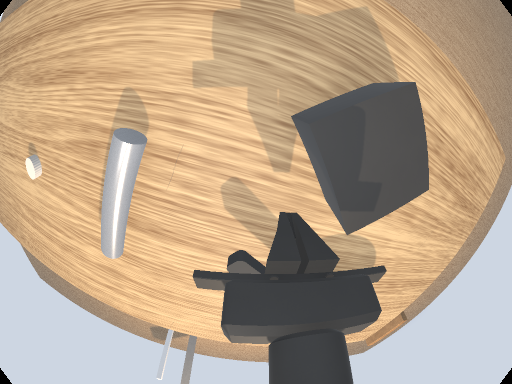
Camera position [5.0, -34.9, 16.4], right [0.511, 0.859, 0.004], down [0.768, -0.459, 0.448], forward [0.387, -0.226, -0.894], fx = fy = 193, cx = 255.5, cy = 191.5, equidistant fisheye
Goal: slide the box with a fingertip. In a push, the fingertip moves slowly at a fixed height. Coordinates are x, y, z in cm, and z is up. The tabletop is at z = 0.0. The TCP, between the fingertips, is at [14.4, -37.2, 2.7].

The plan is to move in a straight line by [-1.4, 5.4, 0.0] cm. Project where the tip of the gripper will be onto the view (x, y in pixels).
[337, 174]

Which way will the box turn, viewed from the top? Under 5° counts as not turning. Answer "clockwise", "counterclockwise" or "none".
none
